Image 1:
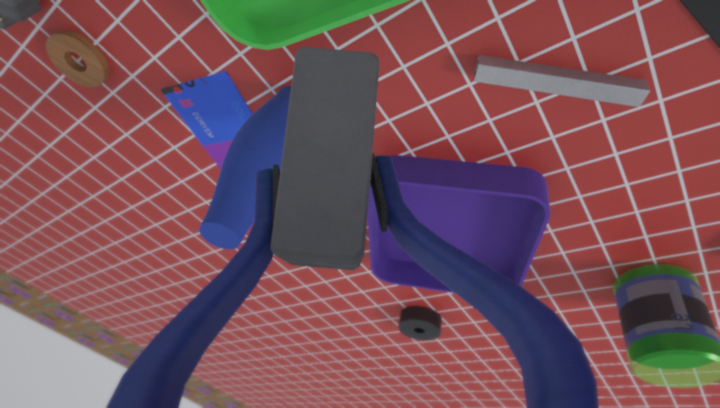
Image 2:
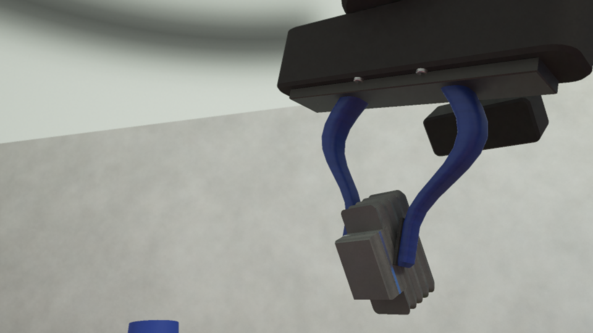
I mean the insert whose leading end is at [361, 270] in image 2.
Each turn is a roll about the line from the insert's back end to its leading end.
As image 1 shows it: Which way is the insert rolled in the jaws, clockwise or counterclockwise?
clockwise
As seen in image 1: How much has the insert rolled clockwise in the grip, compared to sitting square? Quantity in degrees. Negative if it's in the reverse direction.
+12
